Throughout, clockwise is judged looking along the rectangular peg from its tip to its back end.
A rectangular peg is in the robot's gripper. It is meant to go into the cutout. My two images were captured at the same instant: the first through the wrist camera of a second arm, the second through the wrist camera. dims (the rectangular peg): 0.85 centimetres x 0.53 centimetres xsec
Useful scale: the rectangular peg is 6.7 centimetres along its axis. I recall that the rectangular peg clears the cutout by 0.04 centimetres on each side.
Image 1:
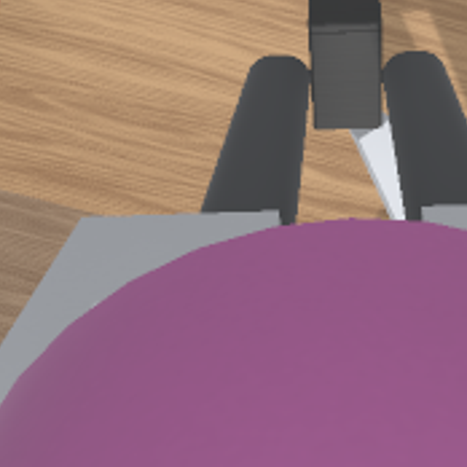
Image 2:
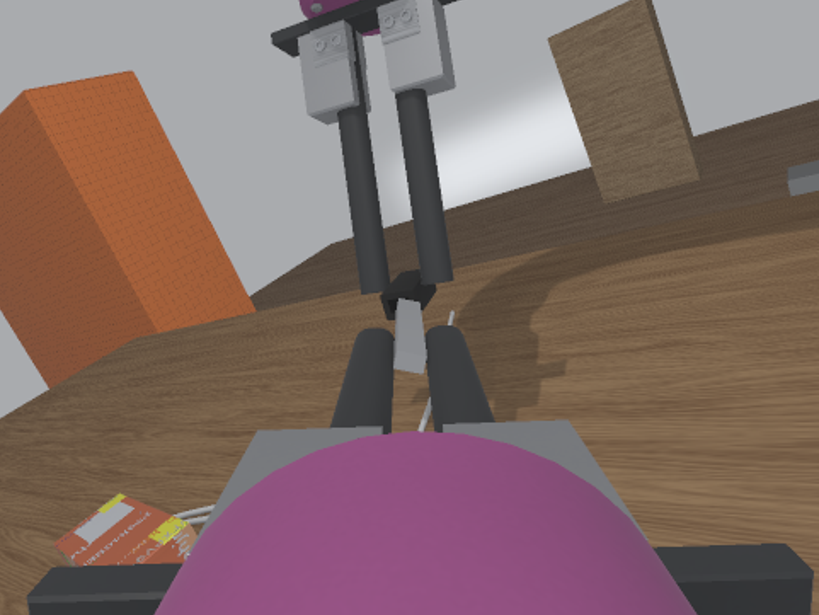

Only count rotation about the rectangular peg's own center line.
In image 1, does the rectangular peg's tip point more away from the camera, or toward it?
toward
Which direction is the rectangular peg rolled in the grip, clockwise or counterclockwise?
counterclockwise
